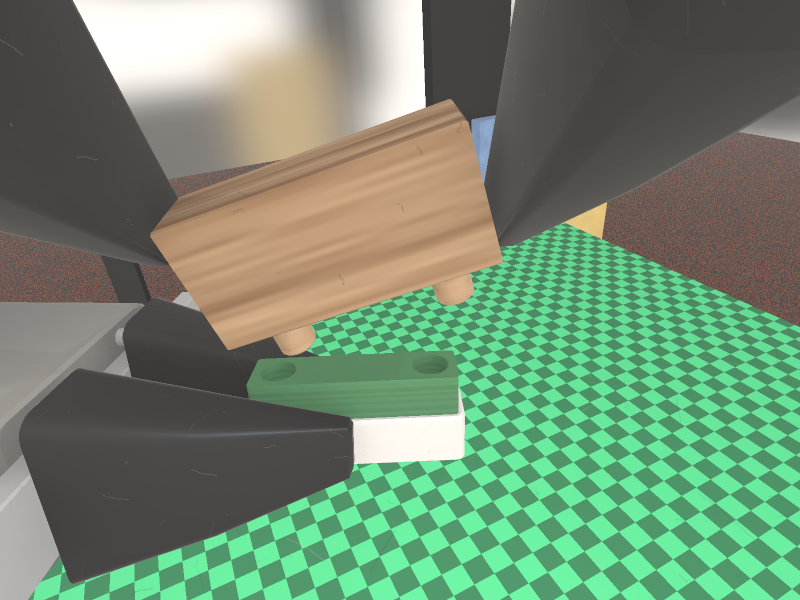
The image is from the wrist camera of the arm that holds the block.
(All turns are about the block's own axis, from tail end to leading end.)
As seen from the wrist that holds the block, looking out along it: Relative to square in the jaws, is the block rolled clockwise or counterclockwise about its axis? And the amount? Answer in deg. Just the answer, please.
Counterclockwise, 1°
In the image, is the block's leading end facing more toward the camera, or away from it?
Away
